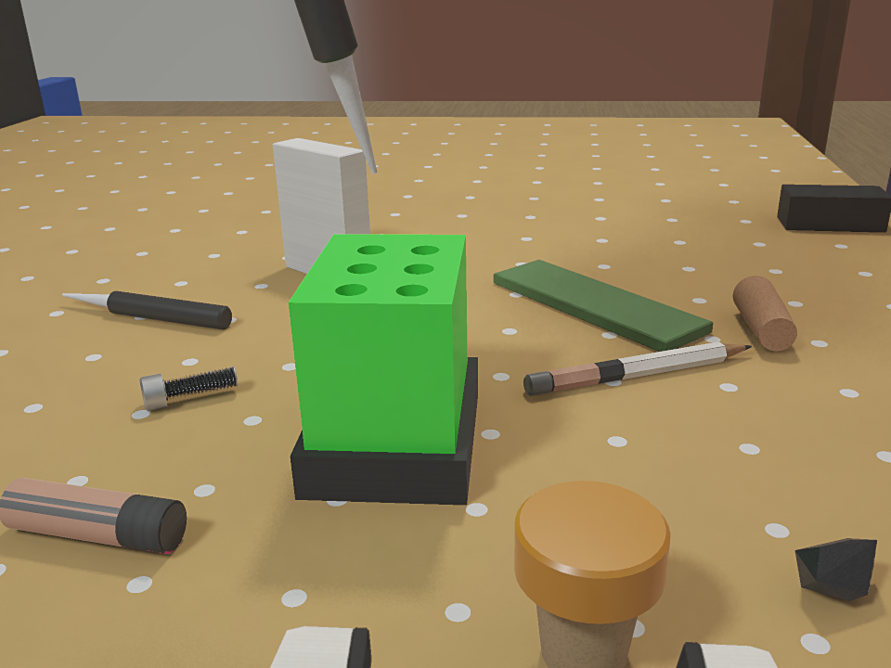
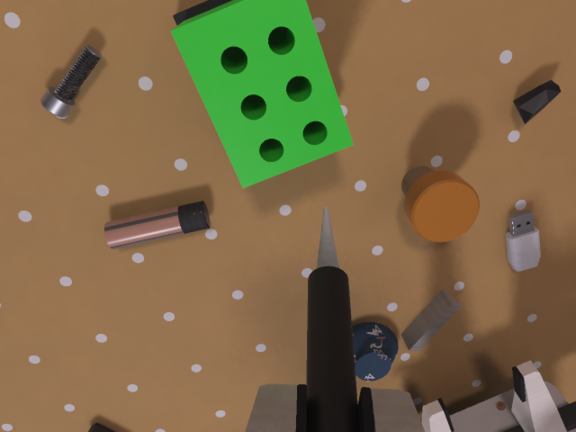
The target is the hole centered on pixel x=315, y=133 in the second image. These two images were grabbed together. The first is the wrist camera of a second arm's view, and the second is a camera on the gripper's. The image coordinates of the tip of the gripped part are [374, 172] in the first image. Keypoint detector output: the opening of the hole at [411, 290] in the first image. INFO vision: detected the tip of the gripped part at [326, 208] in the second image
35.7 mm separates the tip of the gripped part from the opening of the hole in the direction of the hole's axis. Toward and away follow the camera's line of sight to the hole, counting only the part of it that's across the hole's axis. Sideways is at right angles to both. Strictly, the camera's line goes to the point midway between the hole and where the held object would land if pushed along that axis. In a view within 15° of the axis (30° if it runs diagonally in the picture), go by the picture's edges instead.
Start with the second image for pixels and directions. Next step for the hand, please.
Tilt the gripped part's tail end 13° right and 9° closer to the camera, pivoting on its tip. Move the gripped part 7.2 mm right and 11.4 mm closer to the camera. Then slide it straight in.
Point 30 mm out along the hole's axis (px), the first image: [407, 183]
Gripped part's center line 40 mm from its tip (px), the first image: [321, 6]
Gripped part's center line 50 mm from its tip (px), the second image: [330, 345]
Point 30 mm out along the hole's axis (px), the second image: [329, 160]
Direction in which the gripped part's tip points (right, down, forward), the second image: [0.04, -0.62, 0.78]
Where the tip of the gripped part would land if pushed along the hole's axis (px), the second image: [309, 168]
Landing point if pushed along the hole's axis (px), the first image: [382, 306]

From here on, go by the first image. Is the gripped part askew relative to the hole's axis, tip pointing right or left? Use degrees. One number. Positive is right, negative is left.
14

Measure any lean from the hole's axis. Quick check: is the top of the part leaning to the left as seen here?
Yes.
